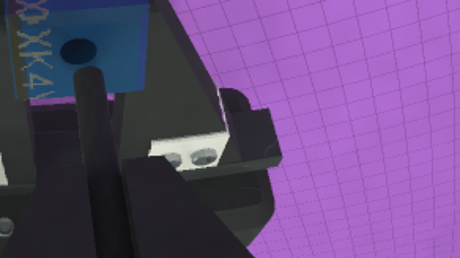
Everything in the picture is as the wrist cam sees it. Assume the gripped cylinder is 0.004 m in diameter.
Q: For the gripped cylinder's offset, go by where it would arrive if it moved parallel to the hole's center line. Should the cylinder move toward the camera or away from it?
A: toward
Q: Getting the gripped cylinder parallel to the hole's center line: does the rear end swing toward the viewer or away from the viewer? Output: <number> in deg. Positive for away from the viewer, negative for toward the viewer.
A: 0
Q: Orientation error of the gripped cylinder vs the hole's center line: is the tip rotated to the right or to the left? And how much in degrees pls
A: Left, 1°
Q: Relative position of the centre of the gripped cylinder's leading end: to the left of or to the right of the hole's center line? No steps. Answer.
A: Right
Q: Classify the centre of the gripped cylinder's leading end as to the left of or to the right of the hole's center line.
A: Right
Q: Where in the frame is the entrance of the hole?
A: (78, 51)
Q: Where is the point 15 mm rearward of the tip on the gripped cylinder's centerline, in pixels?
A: (101, 168)
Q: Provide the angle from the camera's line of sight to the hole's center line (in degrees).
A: 44°
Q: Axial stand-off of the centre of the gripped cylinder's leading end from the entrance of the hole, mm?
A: 2.3 mm
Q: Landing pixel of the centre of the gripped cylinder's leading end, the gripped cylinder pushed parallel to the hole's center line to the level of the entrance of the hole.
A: (86, 65)
